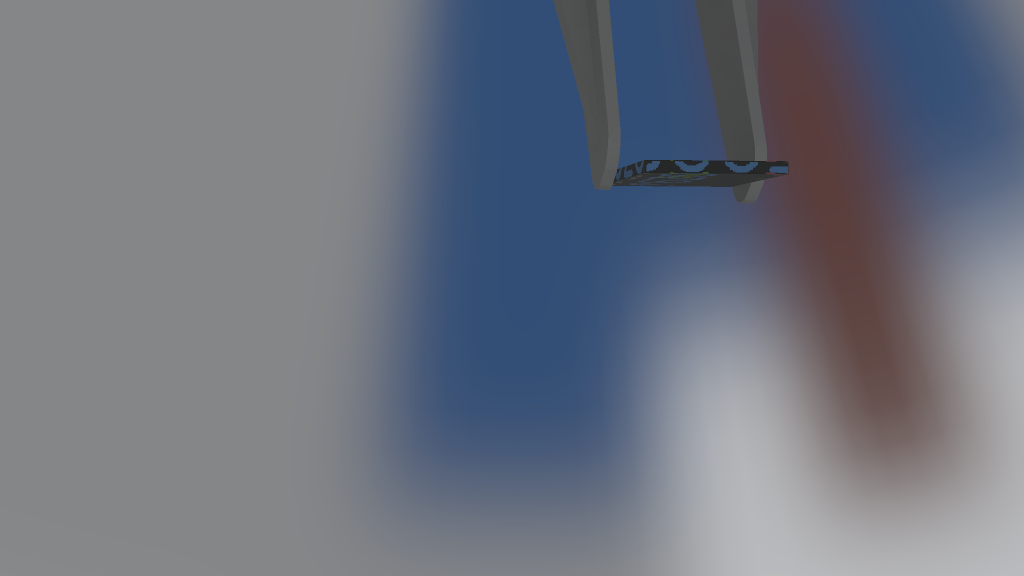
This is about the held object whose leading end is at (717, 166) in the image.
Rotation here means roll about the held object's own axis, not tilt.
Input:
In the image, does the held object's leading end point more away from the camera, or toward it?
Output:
Toward
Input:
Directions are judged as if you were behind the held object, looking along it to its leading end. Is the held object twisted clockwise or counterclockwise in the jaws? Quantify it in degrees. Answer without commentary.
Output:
Clockwise, 5 degrees
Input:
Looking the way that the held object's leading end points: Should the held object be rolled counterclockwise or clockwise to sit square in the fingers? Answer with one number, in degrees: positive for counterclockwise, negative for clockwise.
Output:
5
